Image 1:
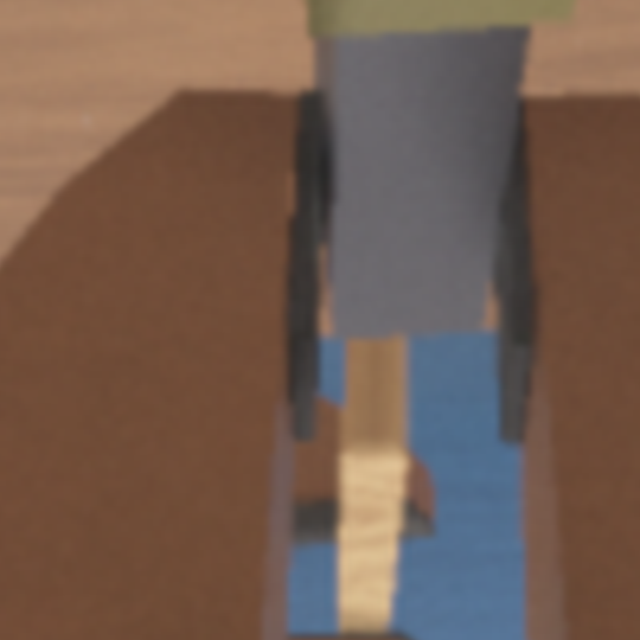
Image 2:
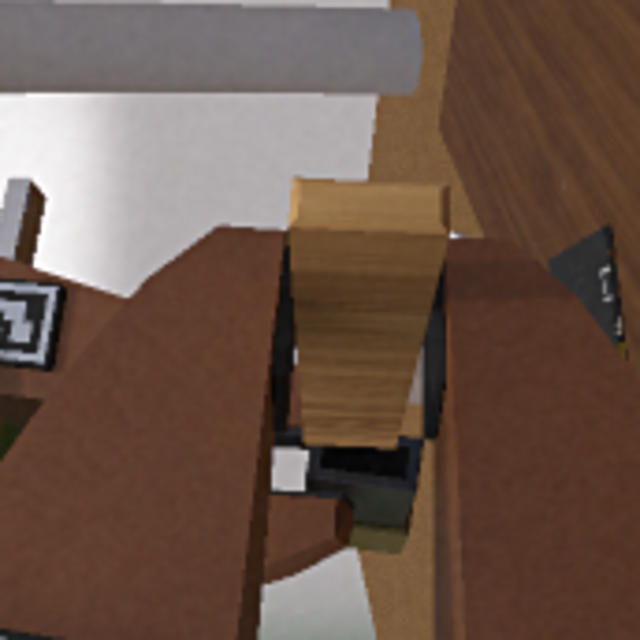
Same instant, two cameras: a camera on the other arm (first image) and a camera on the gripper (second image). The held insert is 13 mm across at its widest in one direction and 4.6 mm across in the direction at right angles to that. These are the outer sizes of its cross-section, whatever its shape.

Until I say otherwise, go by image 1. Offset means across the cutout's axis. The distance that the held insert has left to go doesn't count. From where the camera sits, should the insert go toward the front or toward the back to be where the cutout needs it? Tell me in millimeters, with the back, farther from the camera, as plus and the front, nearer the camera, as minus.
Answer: +2.8 mm
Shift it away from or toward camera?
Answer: Away
